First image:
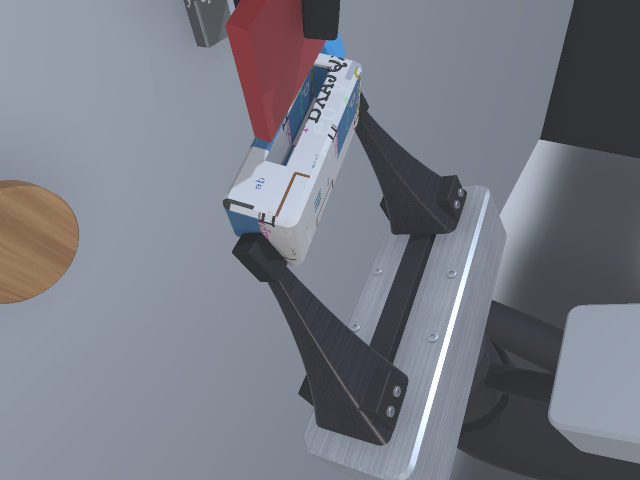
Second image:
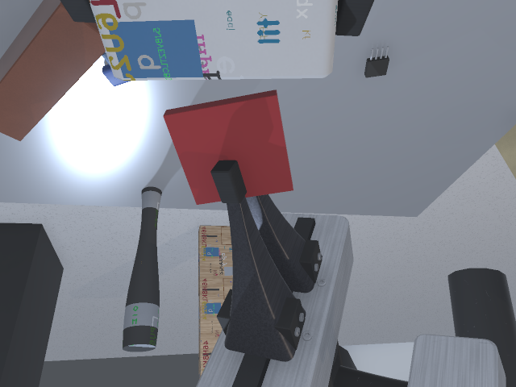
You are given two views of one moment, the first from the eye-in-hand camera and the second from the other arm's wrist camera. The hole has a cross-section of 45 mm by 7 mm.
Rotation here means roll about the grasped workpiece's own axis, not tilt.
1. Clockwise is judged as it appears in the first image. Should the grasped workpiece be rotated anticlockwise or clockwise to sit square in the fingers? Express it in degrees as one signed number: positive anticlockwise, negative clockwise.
+19
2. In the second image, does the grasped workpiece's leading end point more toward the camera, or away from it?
Toward
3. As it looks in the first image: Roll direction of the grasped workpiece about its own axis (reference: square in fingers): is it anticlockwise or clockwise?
Clockwise
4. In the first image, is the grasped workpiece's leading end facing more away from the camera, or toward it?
Away
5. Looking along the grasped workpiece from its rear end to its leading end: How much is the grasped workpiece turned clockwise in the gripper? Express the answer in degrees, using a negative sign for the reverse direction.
+19
